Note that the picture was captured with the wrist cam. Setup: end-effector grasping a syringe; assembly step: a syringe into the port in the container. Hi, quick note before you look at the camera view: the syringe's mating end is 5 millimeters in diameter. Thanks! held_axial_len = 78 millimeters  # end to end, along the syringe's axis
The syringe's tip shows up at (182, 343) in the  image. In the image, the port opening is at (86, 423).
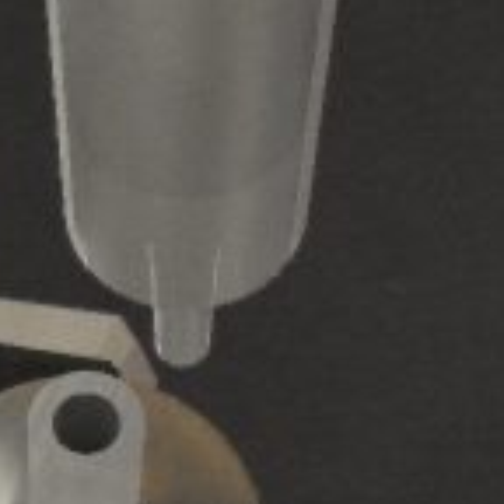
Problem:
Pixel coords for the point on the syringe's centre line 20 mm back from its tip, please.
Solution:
(186, 183)
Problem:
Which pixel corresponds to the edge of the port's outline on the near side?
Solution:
(83, 454)
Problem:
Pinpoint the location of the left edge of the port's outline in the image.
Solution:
(52, 420)
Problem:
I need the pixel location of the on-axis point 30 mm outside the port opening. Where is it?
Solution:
(94, 202)
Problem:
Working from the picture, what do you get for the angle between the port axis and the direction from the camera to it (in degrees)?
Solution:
26.8
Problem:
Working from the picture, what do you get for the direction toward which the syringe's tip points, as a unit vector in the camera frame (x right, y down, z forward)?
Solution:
[0.08, 0.37, 0.93]
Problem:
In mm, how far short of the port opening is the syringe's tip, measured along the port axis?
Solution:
7 mm
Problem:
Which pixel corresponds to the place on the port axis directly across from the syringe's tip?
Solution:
(87, 379)
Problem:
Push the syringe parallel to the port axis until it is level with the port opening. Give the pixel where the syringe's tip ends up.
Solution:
(176, 389)
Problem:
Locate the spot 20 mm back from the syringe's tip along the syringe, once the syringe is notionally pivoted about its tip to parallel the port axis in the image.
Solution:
(204, 186)
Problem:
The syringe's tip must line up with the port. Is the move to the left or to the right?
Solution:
left
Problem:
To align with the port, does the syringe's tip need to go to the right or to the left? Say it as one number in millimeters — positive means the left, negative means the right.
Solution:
+7
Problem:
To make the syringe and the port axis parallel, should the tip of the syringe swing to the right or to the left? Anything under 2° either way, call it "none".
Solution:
left
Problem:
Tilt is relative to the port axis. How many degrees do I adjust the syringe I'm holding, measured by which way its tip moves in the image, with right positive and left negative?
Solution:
-3.3°
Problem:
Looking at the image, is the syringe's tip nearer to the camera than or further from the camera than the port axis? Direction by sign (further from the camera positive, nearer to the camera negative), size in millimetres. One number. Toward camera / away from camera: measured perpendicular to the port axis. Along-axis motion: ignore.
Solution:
+4
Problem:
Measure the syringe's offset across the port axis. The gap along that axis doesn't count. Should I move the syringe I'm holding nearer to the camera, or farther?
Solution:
I should move it nearer.
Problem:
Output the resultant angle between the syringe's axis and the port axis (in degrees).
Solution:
3.3
